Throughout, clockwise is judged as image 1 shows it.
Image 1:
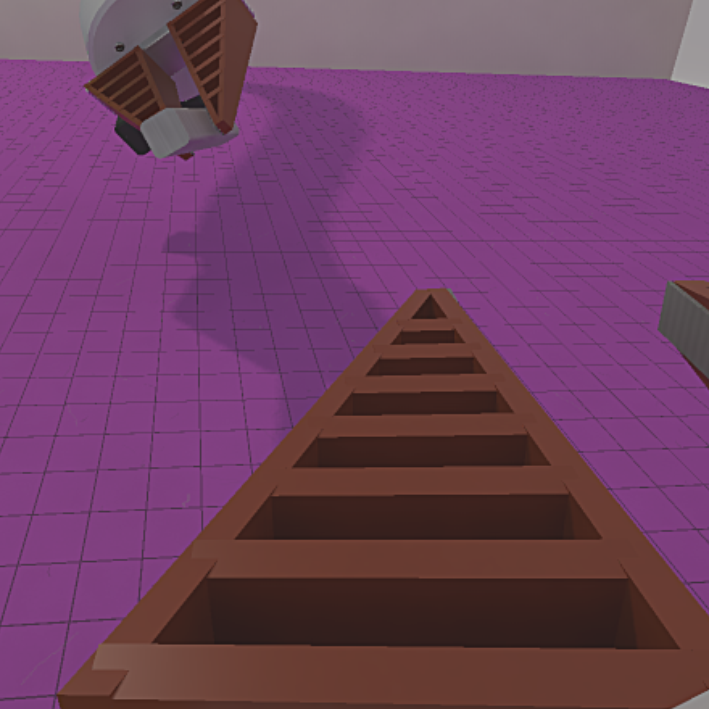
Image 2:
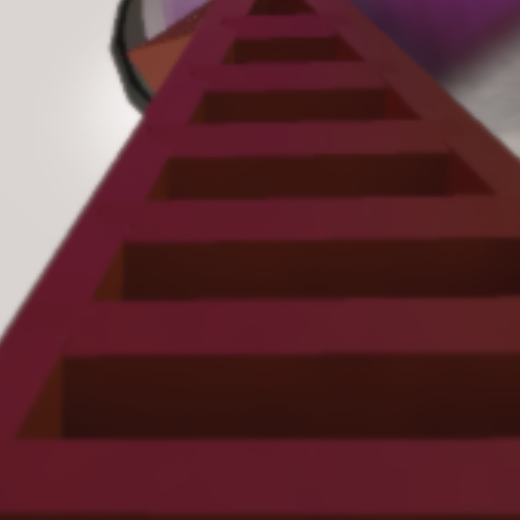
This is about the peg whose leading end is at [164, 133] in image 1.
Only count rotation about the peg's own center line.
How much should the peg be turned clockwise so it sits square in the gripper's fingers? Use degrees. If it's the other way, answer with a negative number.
-4
